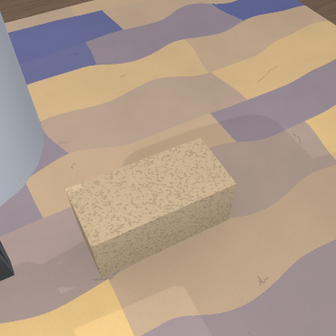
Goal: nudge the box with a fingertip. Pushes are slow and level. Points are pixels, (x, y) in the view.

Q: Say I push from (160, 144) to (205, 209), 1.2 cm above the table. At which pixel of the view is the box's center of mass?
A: (152, 205)

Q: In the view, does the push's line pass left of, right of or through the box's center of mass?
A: Right of it

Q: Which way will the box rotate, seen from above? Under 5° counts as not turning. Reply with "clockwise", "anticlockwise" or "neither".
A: clockwise
